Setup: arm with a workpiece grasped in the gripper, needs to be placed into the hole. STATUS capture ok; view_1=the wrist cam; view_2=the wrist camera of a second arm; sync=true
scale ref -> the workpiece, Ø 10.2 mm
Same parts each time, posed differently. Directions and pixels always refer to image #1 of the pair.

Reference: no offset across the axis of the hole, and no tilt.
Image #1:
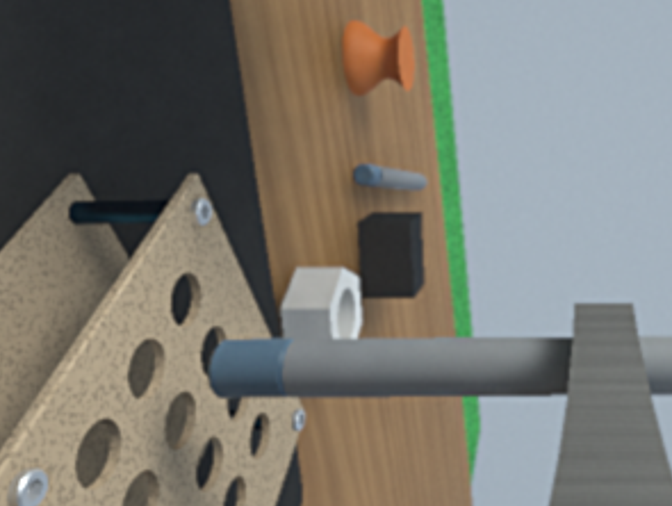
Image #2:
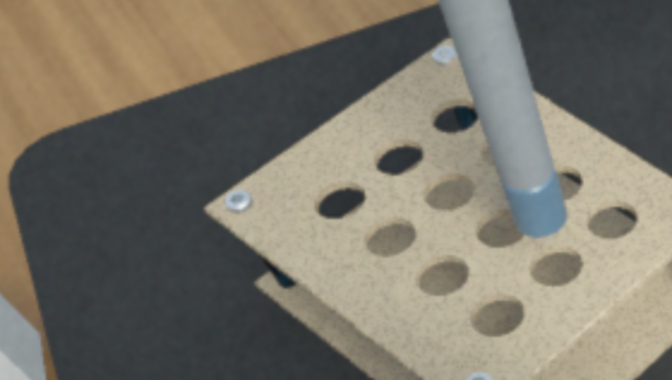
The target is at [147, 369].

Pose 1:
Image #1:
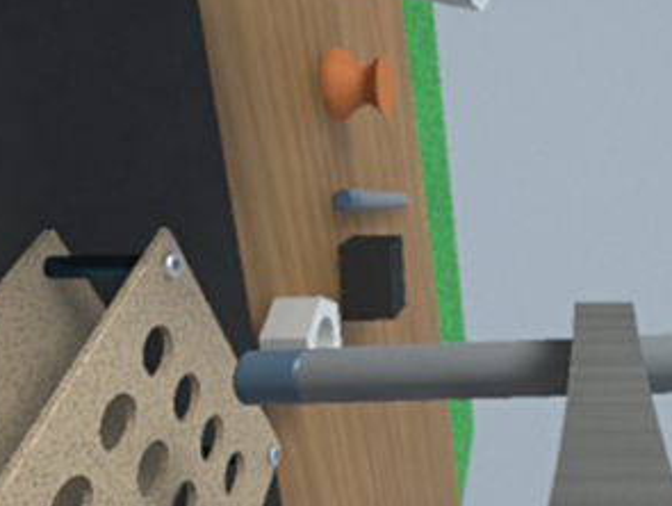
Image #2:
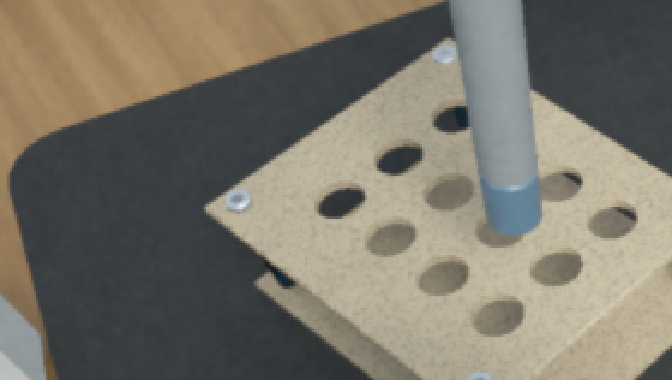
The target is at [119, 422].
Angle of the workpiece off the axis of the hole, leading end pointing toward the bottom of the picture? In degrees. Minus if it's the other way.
1
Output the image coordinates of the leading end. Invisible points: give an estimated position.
[245, 378]
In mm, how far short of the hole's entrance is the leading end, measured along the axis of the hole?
21.7 mm

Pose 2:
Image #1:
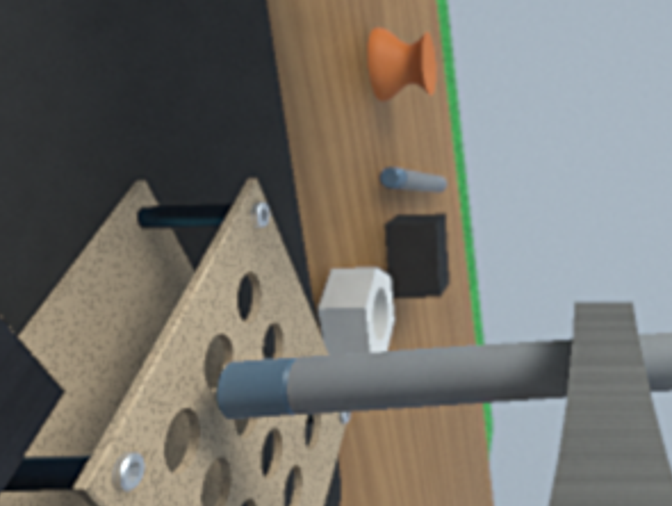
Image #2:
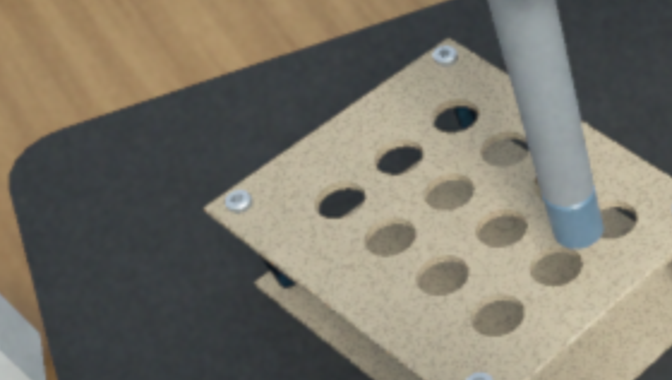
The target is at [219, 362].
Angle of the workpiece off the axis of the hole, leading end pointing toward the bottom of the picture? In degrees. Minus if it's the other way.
2
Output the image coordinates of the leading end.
[227, 390]
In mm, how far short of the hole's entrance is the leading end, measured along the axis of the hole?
4.5 mm

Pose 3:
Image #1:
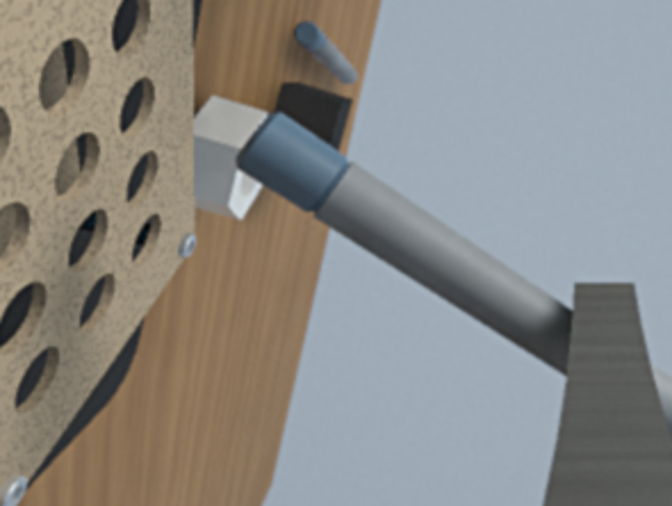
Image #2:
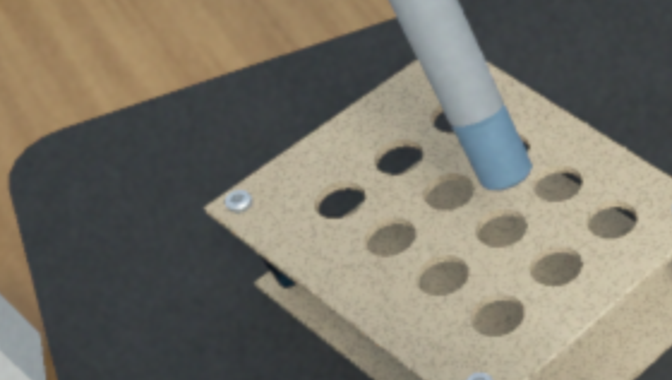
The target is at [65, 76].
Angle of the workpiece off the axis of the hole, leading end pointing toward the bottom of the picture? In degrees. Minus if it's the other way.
-18
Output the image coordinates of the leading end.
[252, 136]
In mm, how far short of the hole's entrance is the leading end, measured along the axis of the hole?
23.8 mm

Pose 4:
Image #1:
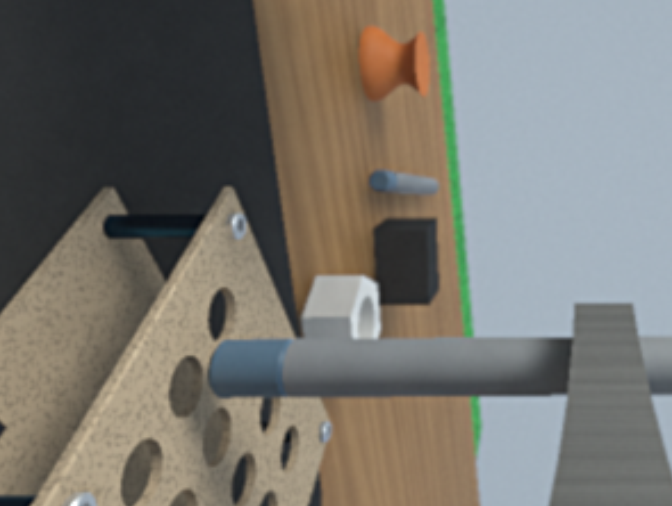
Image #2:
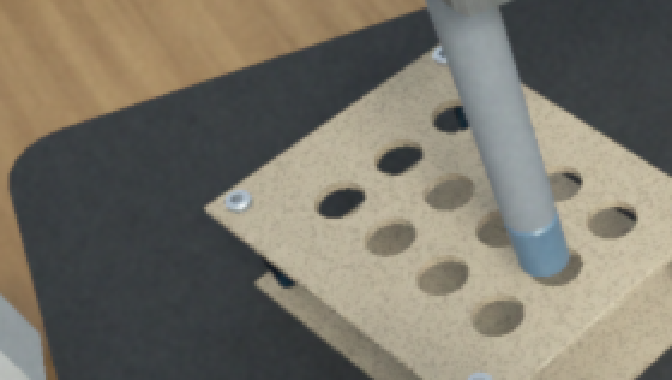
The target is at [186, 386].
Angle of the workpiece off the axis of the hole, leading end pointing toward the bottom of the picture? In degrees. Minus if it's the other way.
0
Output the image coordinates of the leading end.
[219, 368]
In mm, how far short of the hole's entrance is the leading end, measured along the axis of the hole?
5.1 mm
